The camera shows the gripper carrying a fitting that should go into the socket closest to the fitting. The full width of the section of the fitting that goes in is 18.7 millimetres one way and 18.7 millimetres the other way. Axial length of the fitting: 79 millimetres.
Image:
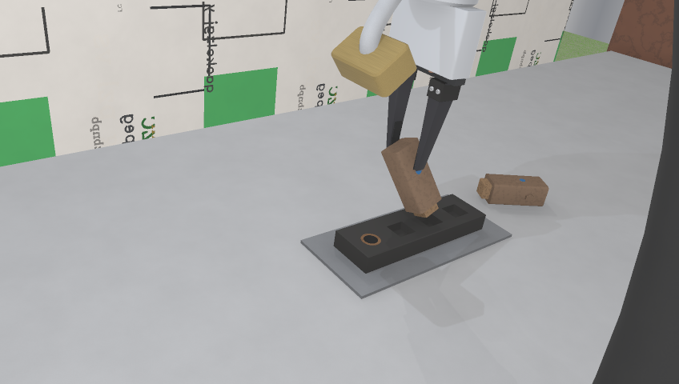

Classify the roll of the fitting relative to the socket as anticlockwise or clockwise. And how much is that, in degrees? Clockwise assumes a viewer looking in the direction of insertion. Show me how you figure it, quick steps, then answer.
Across its tip, its midline runs from [420, 216] to [432, 207]
Matched to the socket, that would run from [420, 216] to [432, 207]
So it's rolled about 0°
Answer: 0°

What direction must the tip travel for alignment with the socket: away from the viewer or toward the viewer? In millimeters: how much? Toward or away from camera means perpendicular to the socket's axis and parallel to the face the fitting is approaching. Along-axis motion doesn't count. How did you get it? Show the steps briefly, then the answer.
Tip at [426, 212], socket at [429, 219]
Gap along the axis ≈ 9.3 mm
Pushed straight in, it lands at [424, 219]
Its miss has a component of 1.2 px toward the viewer
Scale that way ≈ 0.48 px/mm
Offset = 1.2 / 0.48 = 2.5 mm
Answer: 2.5 mm away

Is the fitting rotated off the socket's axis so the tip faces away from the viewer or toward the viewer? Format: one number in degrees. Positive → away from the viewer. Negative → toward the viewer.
0

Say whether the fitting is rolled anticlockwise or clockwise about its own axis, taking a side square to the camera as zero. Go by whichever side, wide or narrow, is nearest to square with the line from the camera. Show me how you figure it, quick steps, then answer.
Across its tip, its midline runs from [420, 216] to [432, 207]
Square to the camera, that would run from [418, 215] to [434, 209]
So it's rolled about 35° anticlockwise
Answer: anticlockwise

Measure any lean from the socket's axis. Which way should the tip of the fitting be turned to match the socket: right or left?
Left

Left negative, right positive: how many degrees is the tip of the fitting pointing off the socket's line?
31°
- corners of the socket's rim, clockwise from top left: [414, 217], [429, 212], [443, 222], [429, 227]
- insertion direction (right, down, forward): [-0.12, 0.87, 0.49]
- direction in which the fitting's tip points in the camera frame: [0.39, 0.86, 0.33]
